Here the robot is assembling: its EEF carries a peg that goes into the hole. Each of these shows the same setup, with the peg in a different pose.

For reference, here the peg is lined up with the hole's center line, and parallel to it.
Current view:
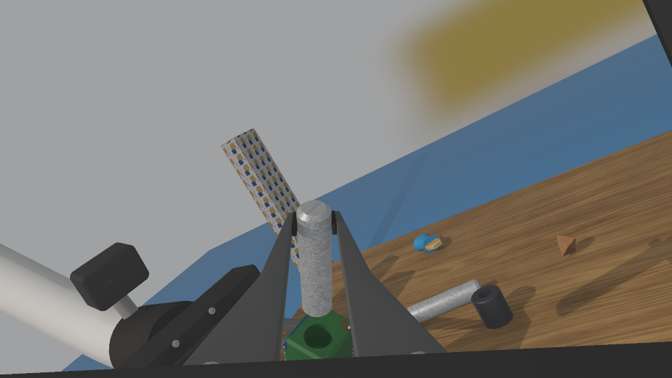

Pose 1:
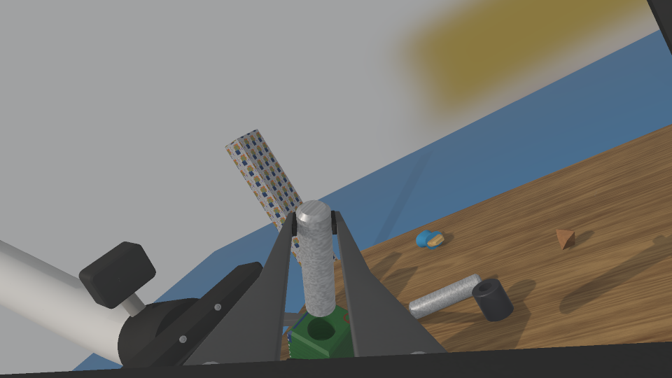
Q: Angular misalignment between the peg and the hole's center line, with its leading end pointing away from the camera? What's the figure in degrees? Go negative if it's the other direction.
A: 0

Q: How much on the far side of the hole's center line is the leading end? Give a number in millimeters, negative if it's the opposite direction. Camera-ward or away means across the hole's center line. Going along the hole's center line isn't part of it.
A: -6
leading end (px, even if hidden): (320, 307)
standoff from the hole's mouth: 23 mm

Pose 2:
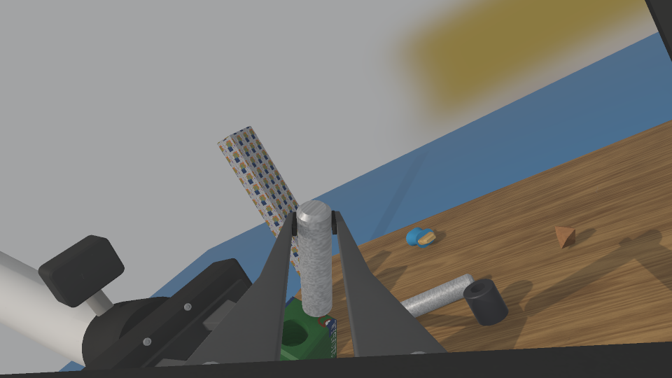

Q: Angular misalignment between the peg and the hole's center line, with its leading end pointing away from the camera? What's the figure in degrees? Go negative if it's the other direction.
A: 0

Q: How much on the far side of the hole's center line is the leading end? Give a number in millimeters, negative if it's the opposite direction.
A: 11
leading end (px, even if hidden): (317, 307)
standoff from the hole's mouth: 2 mm

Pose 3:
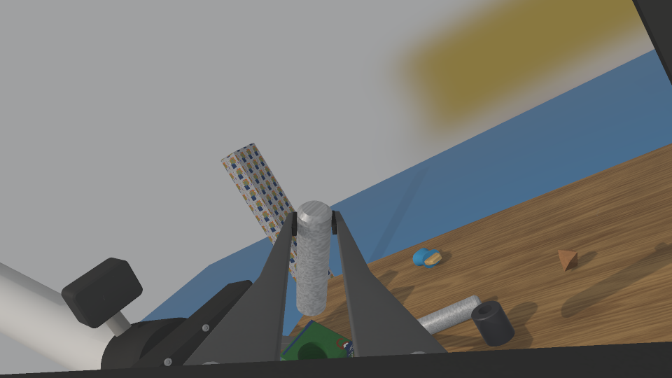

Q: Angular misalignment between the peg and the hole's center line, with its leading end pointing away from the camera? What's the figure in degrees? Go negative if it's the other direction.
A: 3

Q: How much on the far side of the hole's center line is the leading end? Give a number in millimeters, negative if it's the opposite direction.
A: 10
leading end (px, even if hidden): (311, 306)
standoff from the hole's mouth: 22 mm

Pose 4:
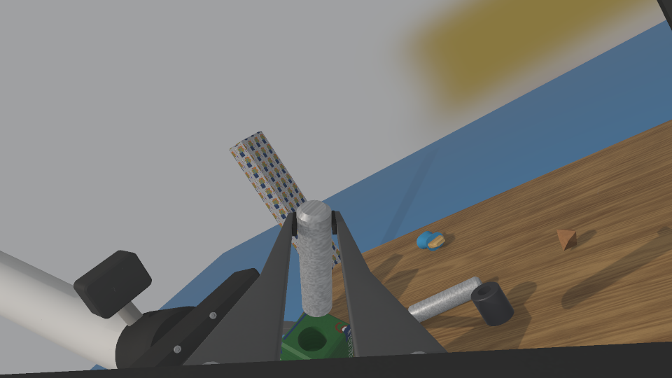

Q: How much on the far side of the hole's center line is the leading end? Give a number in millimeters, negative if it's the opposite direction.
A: 0
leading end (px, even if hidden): (317, 307)
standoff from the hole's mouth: 22 mm

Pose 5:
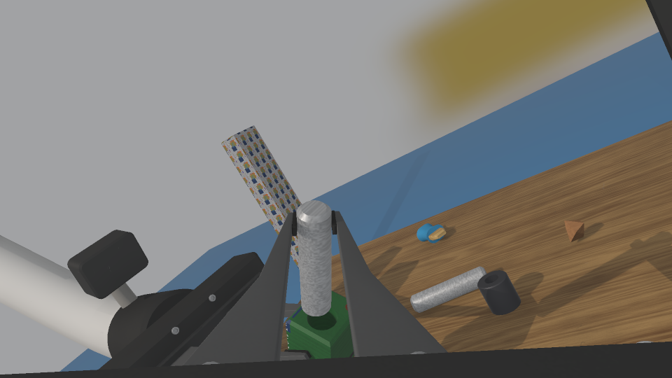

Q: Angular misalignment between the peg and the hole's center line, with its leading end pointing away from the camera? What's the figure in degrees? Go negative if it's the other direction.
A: 1
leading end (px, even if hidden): (316, 307)
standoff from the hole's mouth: 8 mm

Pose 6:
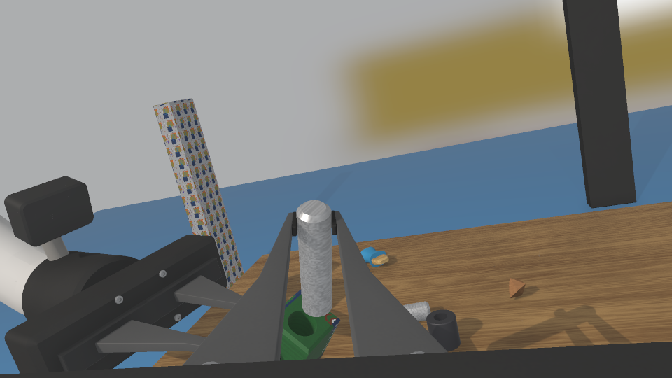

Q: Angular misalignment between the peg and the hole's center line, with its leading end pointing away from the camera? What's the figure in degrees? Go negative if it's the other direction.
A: 6

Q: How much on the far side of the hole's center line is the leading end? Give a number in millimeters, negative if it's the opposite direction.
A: 1
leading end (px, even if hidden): (317, 307)
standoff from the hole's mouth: 13 mm

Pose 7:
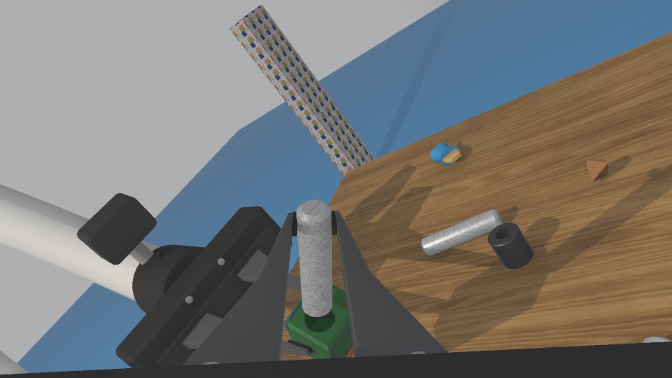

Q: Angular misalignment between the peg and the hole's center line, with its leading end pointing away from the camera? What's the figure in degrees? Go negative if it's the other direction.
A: -14

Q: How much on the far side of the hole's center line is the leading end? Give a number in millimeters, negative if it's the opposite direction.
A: 3
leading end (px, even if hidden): (317, 307)
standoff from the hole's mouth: 4 mm
